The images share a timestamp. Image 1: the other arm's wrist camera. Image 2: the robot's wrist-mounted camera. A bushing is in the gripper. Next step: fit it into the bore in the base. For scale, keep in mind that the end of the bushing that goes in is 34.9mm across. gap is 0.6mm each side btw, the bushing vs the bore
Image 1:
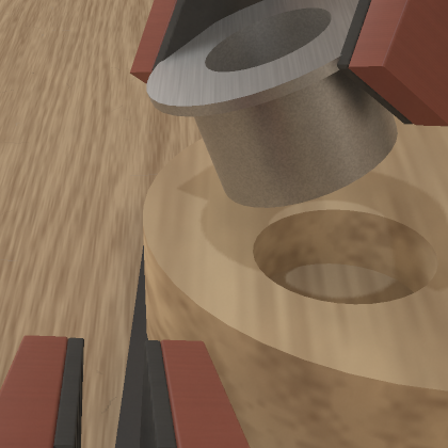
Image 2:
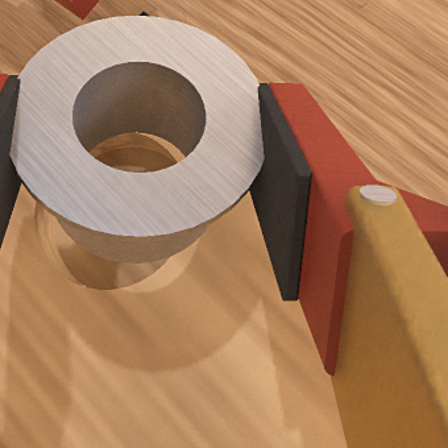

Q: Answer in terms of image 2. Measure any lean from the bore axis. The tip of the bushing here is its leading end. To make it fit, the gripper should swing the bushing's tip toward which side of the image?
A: Right

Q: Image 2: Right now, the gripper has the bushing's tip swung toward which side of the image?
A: Left

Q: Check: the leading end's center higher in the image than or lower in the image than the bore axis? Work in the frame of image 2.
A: higher

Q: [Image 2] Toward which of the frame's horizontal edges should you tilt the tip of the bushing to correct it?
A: Toward the top edge

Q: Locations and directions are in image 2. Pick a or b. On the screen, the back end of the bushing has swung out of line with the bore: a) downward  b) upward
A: b

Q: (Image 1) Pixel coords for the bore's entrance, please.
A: (344,253)

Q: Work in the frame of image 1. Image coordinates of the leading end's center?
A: (308,156)

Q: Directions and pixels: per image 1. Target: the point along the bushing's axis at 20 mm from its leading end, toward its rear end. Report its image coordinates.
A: (275,62)

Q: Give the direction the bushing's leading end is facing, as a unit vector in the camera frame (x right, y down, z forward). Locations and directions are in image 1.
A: [0.37, 0.77, 0.52]

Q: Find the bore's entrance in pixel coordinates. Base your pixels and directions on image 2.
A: (110,206)

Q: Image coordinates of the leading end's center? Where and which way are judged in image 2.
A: (135,182)

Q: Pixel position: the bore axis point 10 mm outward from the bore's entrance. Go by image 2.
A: (97,196)

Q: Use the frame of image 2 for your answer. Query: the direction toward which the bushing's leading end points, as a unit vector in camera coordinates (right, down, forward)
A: [-0.09, 0.63, 0.77]

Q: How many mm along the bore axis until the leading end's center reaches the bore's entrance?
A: 17.7 mm

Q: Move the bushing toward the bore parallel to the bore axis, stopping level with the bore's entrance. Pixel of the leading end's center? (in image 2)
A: (155,201)

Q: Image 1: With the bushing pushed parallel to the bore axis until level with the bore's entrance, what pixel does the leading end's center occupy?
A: (301,235)

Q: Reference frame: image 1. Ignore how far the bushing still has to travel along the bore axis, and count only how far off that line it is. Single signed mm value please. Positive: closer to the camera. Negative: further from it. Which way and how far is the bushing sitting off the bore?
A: -5.5
